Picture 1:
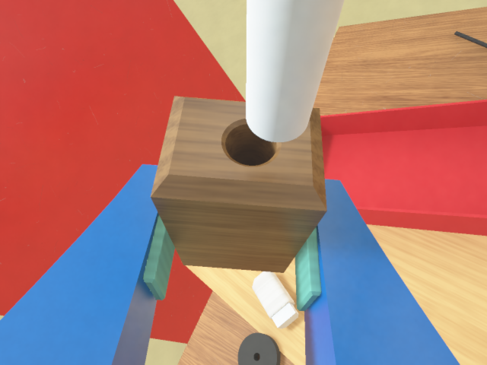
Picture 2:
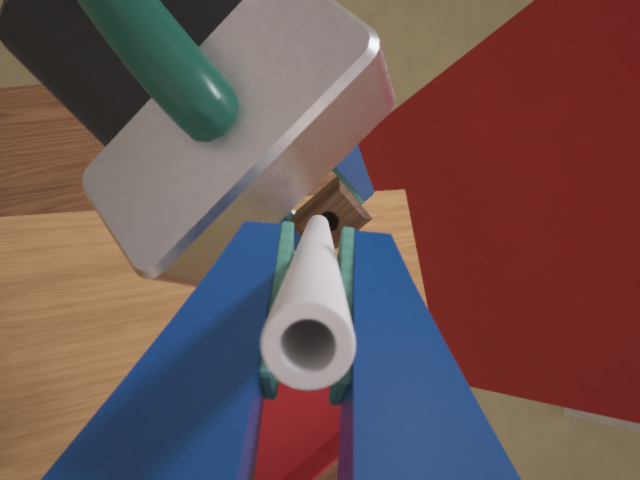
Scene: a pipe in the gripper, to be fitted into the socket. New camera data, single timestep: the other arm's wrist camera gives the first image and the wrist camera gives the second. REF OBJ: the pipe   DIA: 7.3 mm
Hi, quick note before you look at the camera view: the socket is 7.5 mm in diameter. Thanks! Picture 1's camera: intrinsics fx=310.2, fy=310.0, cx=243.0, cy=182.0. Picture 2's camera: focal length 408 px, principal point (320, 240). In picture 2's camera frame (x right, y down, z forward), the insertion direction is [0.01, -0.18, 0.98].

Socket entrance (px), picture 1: (251, 141)
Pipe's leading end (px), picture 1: (277, 116)
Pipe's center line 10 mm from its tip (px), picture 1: (288, 43)
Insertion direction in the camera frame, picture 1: [-0.05, 0.48, 0.87]
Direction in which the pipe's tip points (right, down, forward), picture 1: [0.00, 0.45, 0.89]
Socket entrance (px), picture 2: (328, 222)
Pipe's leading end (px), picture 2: (318, 225)
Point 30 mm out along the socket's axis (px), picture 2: (329, 237)
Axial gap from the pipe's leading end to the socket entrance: 8.5 mm
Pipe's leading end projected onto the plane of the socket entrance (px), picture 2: (318, 221)
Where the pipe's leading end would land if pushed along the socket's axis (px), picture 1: (268, 157)
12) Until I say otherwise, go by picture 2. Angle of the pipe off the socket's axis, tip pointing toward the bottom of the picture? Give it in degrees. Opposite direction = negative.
4
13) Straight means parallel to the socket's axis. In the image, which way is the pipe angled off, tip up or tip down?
Tip down
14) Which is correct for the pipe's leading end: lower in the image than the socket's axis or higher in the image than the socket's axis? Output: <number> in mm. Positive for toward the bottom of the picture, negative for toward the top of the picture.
-0.2
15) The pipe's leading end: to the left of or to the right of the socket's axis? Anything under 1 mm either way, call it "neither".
Left
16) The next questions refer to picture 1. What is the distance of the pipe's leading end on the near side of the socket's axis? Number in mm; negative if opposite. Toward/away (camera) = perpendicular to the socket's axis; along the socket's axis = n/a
2.2
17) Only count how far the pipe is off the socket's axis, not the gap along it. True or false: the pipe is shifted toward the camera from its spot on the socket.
True
